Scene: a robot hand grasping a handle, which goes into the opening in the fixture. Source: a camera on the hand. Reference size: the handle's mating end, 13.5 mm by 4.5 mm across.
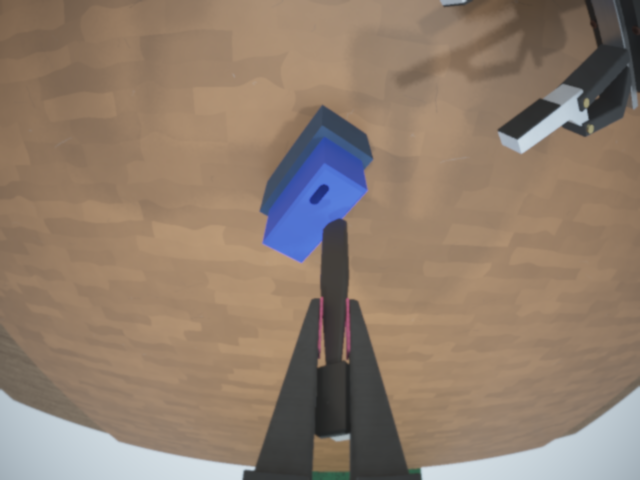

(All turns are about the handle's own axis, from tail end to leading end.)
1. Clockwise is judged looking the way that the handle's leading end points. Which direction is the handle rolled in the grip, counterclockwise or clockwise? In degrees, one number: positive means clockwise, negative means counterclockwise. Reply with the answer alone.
-32

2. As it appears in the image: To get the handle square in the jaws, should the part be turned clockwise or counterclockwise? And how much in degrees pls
Clockwise, 32°

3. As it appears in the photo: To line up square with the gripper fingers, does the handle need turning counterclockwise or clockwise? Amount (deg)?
Clockwise, 32°

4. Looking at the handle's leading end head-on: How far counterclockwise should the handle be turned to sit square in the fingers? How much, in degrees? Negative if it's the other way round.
32
